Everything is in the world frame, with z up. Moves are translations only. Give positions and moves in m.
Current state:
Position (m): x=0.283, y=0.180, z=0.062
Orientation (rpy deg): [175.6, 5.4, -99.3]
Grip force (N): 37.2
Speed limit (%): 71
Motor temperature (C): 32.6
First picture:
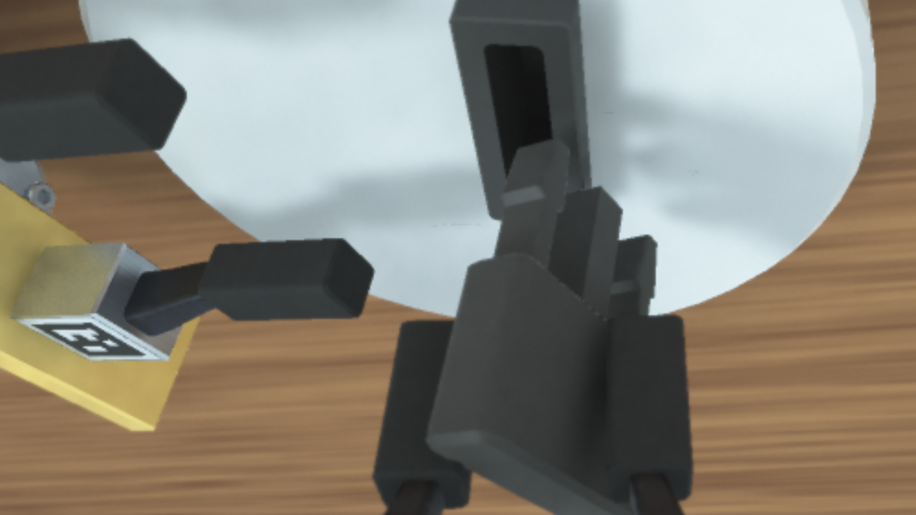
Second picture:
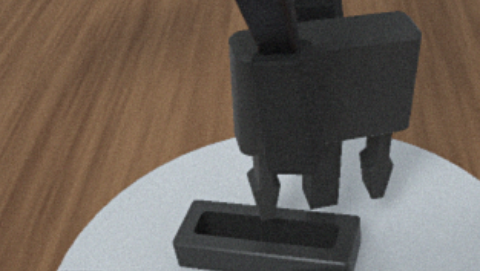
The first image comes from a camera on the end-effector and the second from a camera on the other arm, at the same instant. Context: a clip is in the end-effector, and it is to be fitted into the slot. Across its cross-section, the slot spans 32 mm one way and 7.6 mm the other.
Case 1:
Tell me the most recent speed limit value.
71%
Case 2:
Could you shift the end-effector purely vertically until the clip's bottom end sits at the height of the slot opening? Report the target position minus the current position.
x=0.000, y=0.000, z=-0.002
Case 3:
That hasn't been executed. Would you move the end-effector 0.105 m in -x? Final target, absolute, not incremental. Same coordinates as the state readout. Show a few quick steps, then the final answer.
Now at x=0.283, y=0.180, z=0.062
Move by x=-0.105, y=0.000, z=0.000
x: 0.283 - 0.105 = 0.178
y: 0.180 + 0.000 = 0.180
z: 0.062 + 0.000 = 0.062
So: x=0.178, y=0.180, z=0.062
